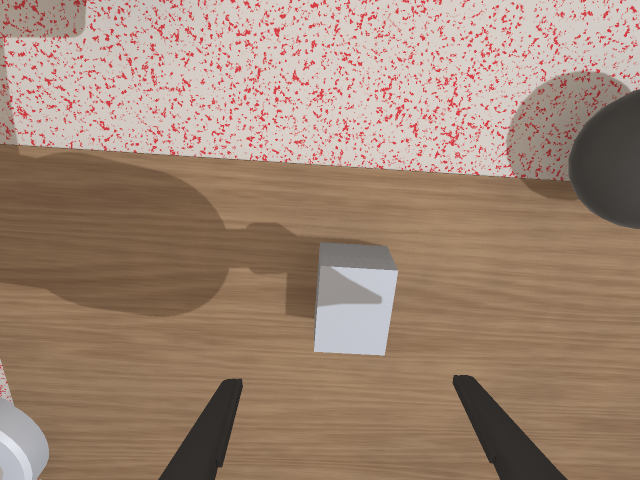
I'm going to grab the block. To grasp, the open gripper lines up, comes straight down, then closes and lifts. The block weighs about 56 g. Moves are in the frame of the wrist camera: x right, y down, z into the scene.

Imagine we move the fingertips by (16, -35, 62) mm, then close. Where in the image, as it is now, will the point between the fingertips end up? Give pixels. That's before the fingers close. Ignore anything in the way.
(368, 276)

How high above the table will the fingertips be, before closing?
11 mm

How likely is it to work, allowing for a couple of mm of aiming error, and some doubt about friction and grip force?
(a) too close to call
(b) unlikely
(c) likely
c

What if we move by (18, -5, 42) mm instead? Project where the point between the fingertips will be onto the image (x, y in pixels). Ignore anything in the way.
(377, 338)

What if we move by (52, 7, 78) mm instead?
(424, 343)

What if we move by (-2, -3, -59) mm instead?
(359, 463)

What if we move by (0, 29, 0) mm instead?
(347, 453)

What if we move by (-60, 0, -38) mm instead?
(149, 430)

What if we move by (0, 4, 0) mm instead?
(347, 391)

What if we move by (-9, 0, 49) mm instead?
(322, 345)
